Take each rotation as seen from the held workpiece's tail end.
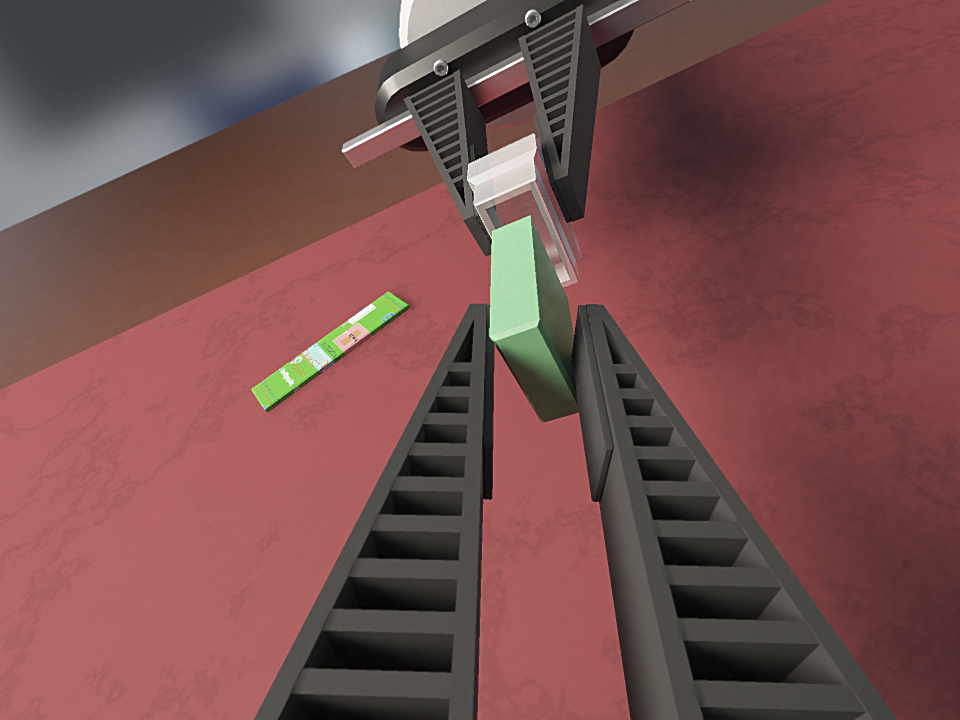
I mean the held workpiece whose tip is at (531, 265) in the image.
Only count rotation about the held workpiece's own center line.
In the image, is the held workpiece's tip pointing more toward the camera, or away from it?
Away
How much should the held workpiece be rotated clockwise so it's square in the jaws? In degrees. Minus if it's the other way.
25
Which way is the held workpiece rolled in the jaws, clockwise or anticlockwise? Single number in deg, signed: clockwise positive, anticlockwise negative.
-25
